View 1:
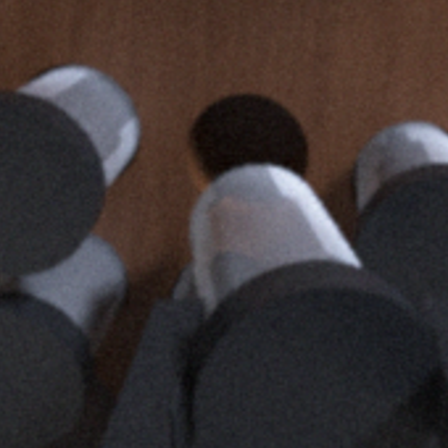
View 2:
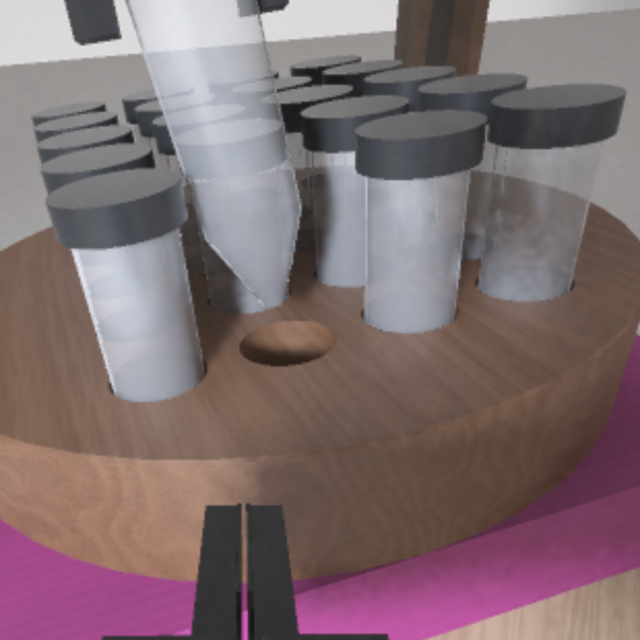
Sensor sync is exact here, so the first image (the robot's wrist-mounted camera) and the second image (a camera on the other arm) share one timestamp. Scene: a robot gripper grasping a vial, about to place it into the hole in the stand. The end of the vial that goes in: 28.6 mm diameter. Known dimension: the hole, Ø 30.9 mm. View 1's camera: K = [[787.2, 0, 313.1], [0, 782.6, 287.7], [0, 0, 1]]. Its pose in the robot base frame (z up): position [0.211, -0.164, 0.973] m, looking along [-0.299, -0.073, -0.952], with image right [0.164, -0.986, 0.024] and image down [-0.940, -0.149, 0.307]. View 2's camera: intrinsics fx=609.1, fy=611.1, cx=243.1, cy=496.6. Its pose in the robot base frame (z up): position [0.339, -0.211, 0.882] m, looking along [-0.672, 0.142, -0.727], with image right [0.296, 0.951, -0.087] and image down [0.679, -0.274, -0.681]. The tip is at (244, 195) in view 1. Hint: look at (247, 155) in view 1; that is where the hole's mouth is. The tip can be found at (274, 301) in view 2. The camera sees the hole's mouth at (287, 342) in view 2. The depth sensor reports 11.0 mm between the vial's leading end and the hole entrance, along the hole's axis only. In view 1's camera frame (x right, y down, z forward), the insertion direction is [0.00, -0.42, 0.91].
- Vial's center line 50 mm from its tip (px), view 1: (274, 274)
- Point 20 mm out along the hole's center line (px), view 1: (240, 177)
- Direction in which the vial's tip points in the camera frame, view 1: [-0.19, -0.40, 0.90]
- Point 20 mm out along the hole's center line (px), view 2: (282, 279)
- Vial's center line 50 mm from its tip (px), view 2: (226, 127)
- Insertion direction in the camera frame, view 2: [0.12, 0.76, 0.64]
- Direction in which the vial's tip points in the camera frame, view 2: [0.28, 0.67, 0.69]
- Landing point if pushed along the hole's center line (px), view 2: (277, 334)
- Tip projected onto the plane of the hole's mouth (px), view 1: (247, 182)

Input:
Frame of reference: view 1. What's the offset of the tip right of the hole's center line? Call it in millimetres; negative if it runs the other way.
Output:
1.8

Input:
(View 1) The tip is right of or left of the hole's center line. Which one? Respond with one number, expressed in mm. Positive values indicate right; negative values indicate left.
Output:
1.8

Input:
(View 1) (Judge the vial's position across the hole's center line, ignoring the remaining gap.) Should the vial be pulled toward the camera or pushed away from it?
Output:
pulled

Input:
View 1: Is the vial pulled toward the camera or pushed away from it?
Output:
pushed

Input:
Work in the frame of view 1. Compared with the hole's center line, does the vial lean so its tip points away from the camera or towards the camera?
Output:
Away

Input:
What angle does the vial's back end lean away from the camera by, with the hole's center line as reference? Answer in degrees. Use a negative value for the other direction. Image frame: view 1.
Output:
-4

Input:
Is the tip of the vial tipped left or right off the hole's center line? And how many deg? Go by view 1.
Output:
Left, 10 degrees

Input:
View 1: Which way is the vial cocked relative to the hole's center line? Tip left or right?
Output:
Left
